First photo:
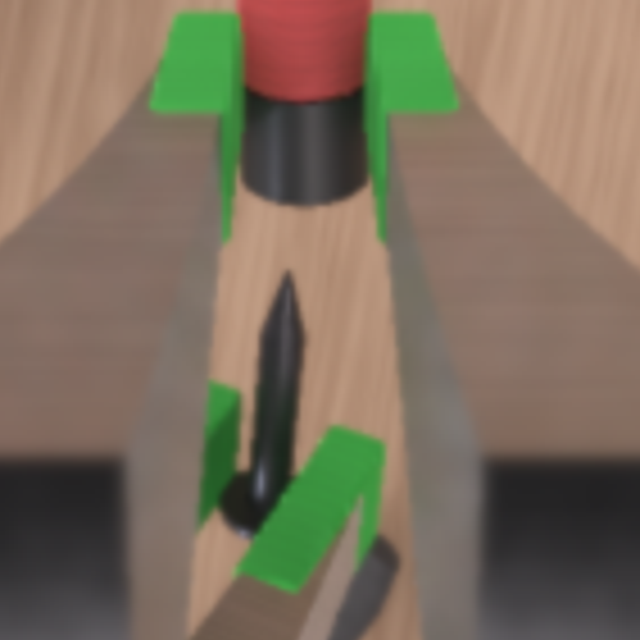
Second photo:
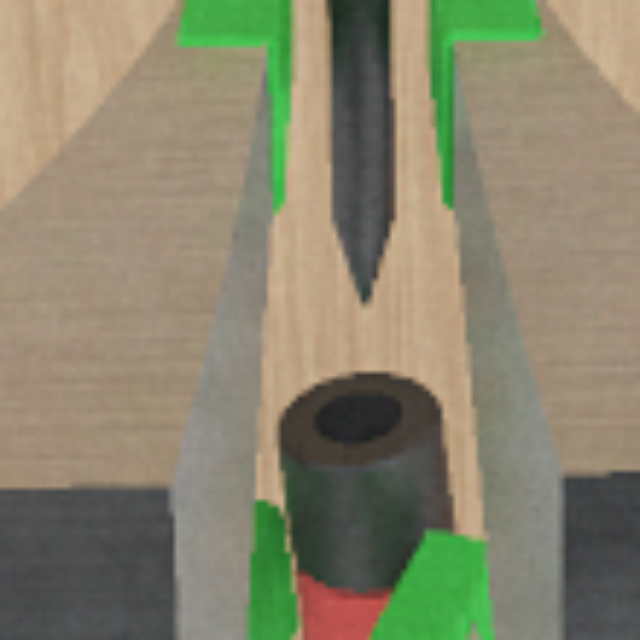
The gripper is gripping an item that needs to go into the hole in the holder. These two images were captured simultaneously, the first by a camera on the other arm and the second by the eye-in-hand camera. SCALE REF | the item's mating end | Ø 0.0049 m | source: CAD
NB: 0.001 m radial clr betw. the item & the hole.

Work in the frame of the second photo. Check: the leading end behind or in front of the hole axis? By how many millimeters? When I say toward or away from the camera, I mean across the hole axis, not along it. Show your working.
The second photo: leading end at (364, 303), hole at (358, 417)
The first photo: leading end at (288, 271), hole at (305, 178)
Let g be the gap along the axis, d the offset away from the second photo's camera, and s the offset to the right in the second photo
s ≈ 1.6 mm
In the second photo it looks 8.1 mm out along the axis: 0.84 g + 0.55 d = 8.1
In the first photo it looks 9.3 mm out along the axis: 0.9 g - 0.39 d - 0.2 s = 9.3
Solving: g = 10.3 mm, d = -1.0 mm
=> In front, 1.0 mm
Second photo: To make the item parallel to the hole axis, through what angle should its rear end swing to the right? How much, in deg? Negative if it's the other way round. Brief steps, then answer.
Leading end at (364, 303)
20 mm back along its center line: (360, 59)
If it were straight, that would be at (334, 61)
The difference has a component of 25.9 px to the right
At about 13.53 px/mm, that's 25.9 / 13.53 = 1.9 mm
Its rear end leans asin(1.9 / 20) = 5° that way, so its leading end points to the left
=> -5
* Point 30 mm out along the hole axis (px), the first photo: (307, 440)
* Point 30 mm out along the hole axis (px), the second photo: (313, 62)
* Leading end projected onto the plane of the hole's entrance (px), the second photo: (379, 421)
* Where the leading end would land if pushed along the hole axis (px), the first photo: (287, 178)
